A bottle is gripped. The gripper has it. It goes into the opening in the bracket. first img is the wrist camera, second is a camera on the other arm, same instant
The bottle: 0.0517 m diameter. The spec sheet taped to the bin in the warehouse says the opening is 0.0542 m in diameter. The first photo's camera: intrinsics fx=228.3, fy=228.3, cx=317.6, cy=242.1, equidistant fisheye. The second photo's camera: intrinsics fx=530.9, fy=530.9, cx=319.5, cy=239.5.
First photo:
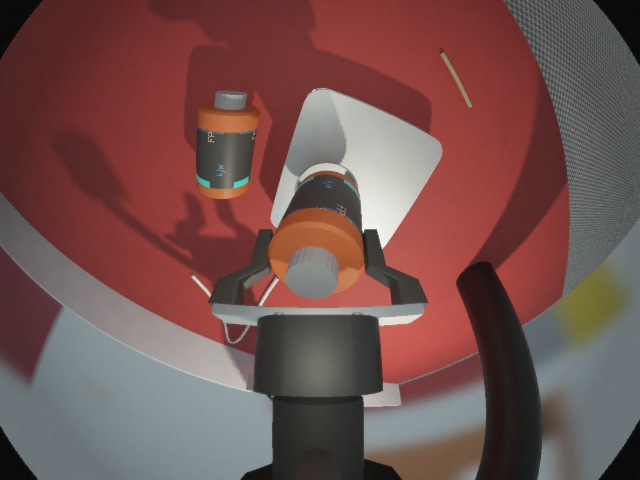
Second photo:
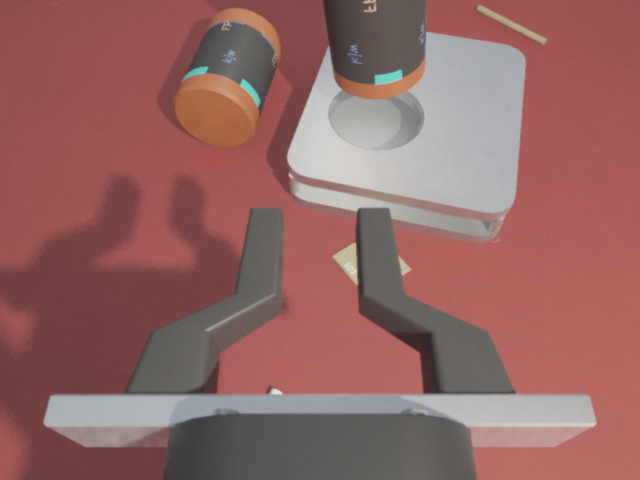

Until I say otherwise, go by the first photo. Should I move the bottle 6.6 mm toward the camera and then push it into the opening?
Not yet. That move goes the wrong way. Tilt the bottle's tail end 7° right and 5° away from the camera, pivoting on its leading end. Move the bottle 6.6 mm away from the camera. Then guide it straight in.
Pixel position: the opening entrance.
(326, 191)
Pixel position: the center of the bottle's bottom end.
(328, 200)
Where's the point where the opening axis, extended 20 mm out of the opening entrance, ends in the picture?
(327, 203)
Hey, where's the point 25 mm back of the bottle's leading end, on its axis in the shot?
(324, 215)
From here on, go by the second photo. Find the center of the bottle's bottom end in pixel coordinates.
(378, 71)
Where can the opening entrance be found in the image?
(376, 114)
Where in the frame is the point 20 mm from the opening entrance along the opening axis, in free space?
(379, 88)
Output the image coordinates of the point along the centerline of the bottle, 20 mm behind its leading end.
(377, 40)
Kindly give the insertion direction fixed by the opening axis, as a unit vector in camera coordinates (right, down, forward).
[0.00, 0.53, 0.85]
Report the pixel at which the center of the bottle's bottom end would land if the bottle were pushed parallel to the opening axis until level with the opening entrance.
(375, 106)
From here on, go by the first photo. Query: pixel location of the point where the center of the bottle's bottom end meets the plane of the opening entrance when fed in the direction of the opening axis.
(326, 185)
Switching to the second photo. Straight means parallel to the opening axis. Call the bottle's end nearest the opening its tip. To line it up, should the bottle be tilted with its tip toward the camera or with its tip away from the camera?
Tilt it 3° with its tip away from the camera.
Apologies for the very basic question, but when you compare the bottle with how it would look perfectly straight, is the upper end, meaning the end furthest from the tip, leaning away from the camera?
Yes
